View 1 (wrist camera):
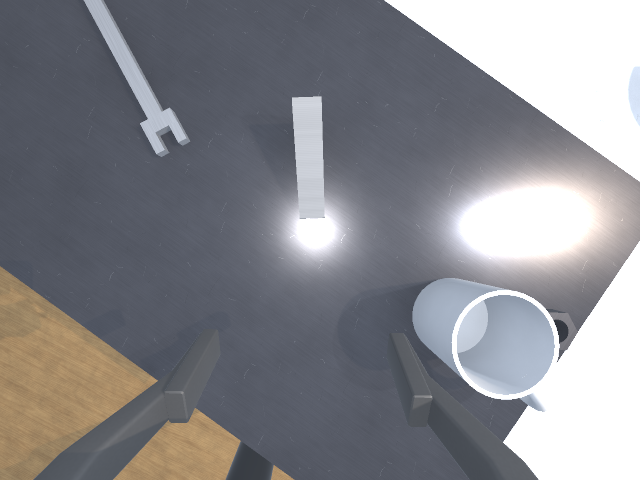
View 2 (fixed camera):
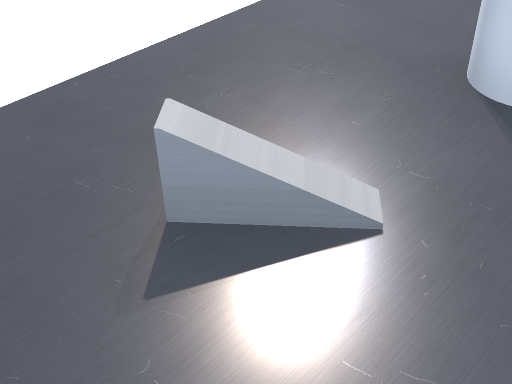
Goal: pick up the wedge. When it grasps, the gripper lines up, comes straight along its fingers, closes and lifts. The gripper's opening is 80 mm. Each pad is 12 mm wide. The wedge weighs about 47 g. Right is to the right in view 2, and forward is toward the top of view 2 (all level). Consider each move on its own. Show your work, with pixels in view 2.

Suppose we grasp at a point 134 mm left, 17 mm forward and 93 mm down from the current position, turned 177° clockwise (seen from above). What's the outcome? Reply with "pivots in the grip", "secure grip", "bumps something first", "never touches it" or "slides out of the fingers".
Open fingertips: (219, 203) and (243, 94)
Their height above the table: 32 mm
Way in: clear.
The fingers overlap it by 7 mm from their tips.
Width at the pads: 22 mm
Once gripped, the pads press on it head-on.
Weight: about 47 g
Center of mass: (243, 177)
The pads can hold that.
Answer: secure grip

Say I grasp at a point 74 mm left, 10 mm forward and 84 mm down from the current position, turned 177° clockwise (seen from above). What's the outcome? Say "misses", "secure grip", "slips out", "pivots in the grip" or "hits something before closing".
Open fingertips: (396, 189) and (379, 79)
Their height above the table: 42 mm
Way in: clear.
Between the pads: nothing. They close 42 mm to the side of it.
Answer: misses

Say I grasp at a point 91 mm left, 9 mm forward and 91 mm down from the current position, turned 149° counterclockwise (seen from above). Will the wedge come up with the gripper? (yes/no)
Open fingertips: (279, 194) and (392, 105)
Their height above the table: 35 mm
Way in: clear.
Between the pads: nothing. They close 16 mm to the side of it.
Answer: no

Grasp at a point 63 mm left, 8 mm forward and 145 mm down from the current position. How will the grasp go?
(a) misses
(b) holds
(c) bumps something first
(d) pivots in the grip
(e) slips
Open fingertips: (401, 318) and (394, 194)
Their height above the table: -19 mm
Way in: a finger hits the table at (428, 157).
Answer: c
